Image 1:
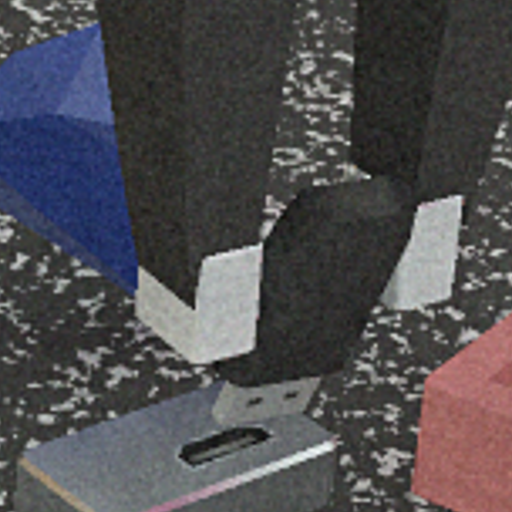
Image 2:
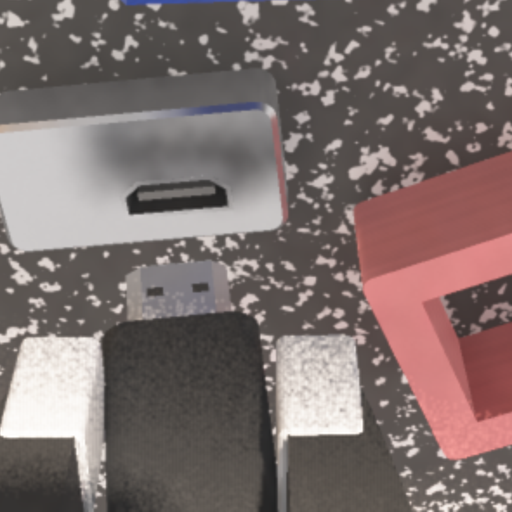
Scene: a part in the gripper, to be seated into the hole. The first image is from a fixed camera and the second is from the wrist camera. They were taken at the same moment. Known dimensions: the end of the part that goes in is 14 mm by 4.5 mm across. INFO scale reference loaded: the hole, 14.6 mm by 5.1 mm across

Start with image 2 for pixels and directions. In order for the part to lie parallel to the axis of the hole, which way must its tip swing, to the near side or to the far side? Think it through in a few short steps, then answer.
If it were straight, the part would be seen about 41° from end-on
It's seen about 59° from end-on
Its rear end leans 59 - 41 = 18° to the far side, so its tip points to the near side
Answer: far side
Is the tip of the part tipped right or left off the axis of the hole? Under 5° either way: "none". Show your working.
Tip at x=176, y=270
30 mm back along its center line: x=192, y=484
If it were straight, that would be at x=160, y=441
The difference has a component of 37.2 px right
At about 8.43 px/mm, that's 37.2 / 8.43 = 4.4 mm
Its rear end leans asin(4.4 / 30) = 8° that way, so its tip points left
Answer: left
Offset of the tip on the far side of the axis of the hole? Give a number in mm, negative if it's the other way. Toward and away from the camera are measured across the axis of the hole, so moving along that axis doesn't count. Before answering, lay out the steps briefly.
Image 2: tip at x=176, y=270, hole at x=176, y=196
Image 1: tip at x=253, y=407, hole at x=222, y=444
Let g be the gap along the axis, d the offset away from image 2's camera, and s the offset to the right in image 2
s ≈ 1.1 mm
In image 2 it looks 10.3 mm out along the axis: 0.6 g + 0.8 d = 10.3
In image 1 it looks 5.3 mm out along the axis: 0.85 g - 0.46 d + 0.25 s = 5.3
Solving: g = 9.2 mm, d = 6.0 mm
Answer: 6.0
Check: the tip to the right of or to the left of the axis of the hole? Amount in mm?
right, 1.1 mm
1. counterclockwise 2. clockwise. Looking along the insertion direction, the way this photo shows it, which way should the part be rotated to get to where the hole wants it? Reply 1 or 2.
1
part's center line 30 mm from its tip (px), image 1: x=333, y=250
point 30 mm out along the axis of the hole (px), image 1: x=238, y=253
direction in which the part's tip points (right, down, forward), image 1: [-0.34, 0.64, 0.69]
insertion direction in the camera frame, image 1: [-0.08, 0.83, 0.56]
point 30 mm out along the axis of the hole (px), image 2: x=160, y=346
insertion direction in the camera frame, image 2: [-0.01, -0.51, 0.86]
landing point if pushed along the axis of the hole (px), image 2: x=180, y=230
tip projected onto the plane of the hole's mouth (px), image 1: x=248, y=464
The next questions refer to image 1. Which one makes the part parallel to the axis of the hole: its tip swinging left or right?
right
